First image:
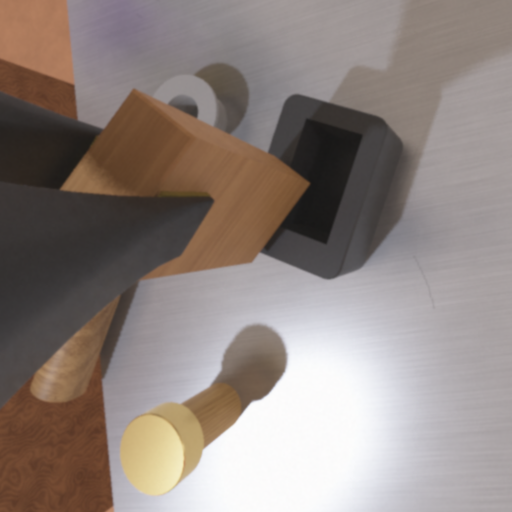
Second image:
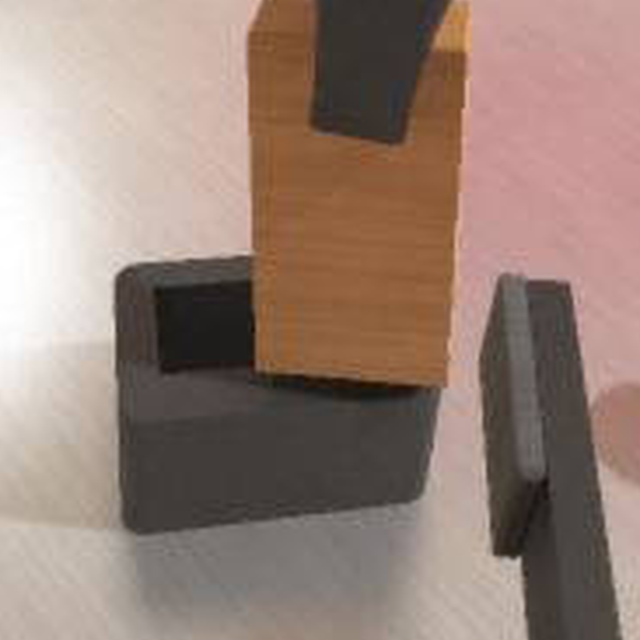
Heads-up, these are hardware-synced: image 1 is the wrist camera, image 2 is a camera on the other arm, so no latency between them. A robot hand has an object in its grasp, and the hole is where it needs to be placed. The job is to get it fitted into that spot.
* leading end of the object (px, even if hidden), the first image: x=263, y=209
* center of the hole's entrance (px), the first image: x=316, y=180
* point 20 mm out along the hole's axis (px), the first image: x=295, y=173
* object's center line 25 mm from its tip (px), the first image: x=234, y=204
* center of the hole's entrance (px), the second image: x=263, y=320
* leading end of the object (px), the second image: x=357, y=349
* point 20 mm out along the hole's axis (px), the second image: x=267, y=254
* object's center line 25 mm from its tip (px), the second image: x=358, y=256
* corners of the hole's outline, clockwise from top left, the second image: x=154, y=287, x=356, y=271, x=377, y=355, x=160, y=375
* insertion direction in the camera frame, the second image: [-0.10, 0.84, 0.53]
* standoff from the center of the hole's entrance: 5 mm
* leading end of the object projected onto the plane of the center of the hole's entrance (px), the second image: x=355, y=366
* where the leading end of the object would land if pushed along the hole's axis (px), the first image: x=270, y=209
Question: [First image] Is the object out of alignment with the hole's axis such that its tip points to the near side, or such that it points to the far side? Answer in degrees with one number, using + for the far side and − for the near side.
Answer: +6
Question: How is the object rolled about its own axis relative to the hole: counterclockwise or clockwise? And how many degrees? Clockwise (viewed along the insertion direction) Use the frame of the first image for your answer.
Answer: 18° clockwise
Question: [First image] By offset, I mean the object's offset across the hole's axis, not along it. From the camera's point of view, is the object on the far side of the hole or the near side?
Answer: The far side
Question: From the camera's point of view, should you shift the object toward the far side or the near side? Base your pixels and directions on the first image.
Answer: The near side
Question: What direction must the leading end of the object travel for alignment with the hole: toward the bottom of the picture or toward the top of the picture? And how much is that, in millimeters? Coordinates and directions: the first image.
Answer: 16 mm up
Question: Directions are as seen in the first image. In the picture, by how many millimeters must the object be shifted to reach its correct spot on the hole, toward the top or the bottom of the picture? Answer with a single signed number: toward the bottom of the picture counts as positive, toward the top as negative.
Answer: -16 mm
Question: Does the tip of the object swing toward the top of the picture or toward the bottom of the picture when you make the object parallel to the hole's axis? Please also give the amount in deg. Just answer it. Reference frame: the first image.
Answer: 2° up
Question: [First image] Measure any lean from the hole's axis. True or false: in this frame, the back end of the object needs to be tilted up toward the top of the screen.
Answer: False
